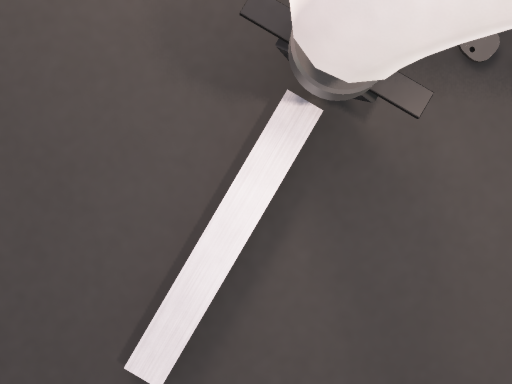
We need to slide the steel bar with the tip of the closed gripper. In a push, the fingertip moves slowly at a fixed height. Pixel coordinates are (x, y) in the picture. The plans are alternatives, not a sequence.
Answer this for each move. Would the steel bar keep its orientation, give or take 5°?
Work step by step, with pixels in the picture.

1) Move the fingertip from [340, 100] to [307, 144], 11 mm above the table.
Center of mass: [224, 238]
Looking along the push, its line passes 7 mm left of the center of mass.
The fingertip meets that side 84° from head-on, so it slides along it, and the force ends up near the center of mass.
Answer: Yes

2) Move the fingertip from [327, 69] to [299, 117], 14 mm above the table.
Center of mass: [224, 238]
Looking along the push, its line passes 2 mm left of the center of mass.
That leaves almost no lever to turn it.
Answer: Yes
